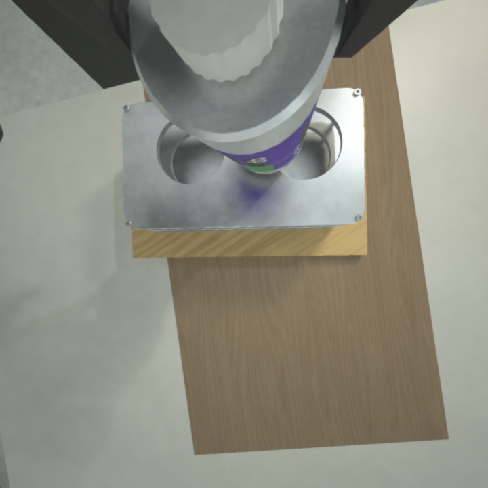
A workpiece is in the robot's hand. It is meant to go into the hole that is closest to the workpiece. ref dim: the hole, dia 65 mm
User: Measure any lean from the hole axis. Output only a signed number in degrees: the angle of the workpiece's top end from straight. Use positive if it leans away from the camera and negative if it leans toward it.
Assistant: -14.1
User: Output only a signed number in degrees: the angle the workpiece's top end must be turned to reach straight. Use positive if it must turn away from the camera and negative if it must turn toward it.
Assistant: 14.1
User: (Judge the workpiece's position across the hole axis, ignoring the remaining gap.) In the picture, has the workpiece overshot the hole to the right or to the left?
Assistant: It has overshot to the left.
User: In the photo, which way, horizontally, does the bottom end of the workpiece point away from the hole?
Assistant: Right
